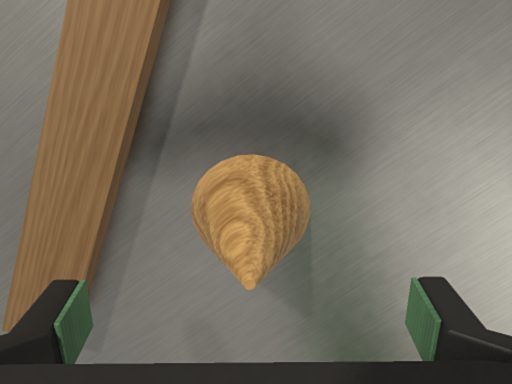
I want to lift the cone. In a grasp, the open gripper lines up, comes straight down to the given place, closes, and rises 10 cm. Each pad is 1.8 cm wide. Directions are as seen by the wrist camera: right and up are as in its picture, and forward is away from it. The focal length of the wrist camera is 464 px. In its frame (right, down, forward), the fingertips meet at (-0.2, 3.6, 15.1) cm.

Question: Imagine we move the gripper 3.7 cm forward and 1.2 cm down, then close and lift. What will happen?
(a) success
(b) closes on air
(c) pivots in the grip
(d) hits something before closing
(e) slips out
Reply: b
